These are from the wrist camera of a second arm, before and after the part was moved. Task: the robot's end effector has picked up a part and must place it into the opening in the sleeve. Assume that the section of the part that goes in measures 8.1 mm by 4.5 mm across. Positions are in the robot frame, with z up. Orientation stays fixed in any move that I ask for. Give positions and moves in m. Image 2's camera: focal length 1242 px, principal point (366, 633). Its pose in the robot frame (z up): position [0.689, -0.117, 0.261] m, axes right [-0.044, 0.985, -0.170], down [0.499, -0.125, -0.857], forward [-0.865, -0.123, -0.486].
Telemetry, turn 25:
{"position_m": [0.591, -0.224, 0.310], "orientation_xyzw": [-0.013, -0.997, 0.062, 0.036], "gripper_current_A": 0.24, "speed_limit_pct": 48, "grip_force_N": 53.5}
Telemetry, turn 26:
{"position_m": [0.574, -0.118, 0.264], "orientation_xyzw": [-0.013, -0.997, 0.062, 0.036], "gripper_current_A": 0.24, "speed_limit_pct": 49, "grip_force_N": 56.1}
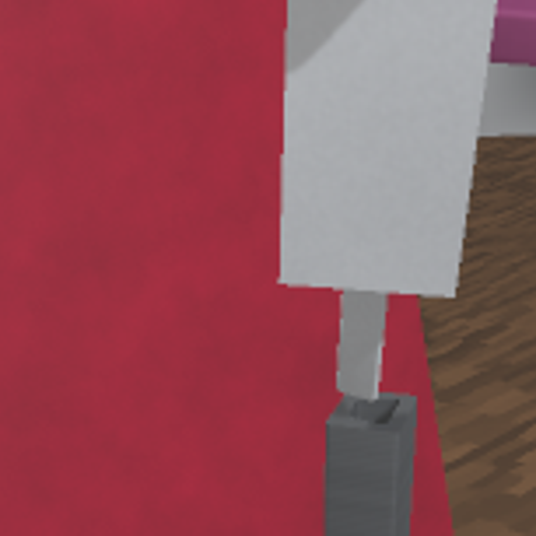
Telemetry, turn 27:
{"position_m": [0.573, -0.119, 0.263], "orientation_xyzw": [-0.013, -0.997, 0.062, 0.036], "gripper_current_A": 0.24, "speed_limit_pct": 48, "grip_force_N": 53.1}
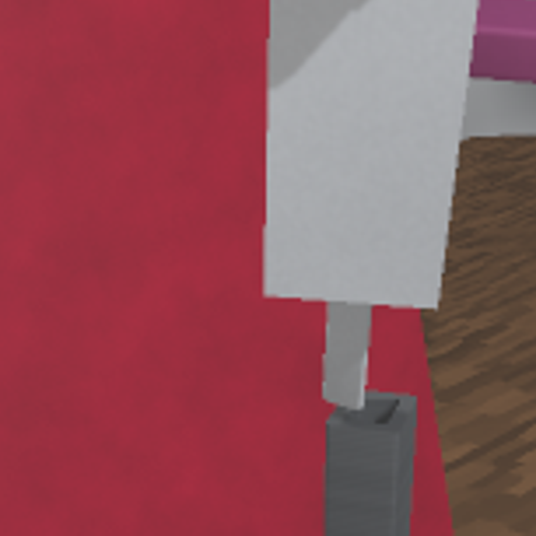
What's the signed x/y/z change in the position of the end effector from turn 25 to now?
[-0.018, 0.105, -0.047]
